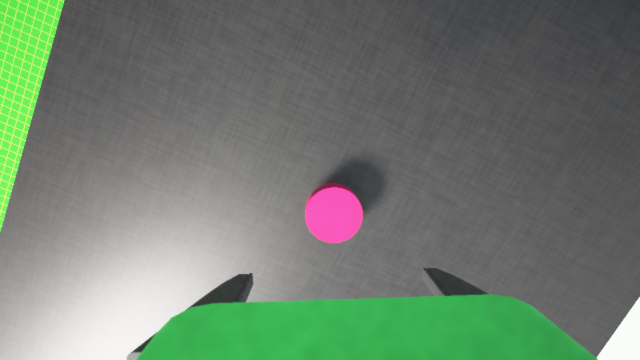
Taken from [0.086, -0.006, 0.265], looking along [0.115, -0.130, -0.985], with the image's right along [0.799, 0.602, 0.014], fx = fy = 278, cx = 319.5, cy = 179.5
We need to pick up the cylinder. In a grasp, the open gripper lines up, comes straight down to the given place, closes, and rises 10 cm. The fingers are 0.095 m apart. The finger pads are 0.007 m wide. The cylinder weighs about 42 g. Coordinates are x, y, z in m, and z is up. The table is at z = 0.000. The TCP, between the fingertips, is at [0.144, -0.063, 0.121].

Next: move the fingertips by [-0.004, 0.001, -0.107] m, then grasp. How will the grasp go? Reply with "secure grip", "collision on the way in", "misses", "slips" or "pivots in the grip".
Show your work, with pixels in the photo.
Open fingertips: [275, 215] and [376, 212]
Their height above the table: 0.014 m
Way in: clear.
The fingers overlap it by 0.008 m from their tips.
Width at the pads: 0.051 m
Once gripped, the pads press on it head-on.
Weight: about 42 g
Center of mass: [333, 212], 0.001 m horizontally from the middle of where it's gripped
The pads can hold that.
Answer: secure grip
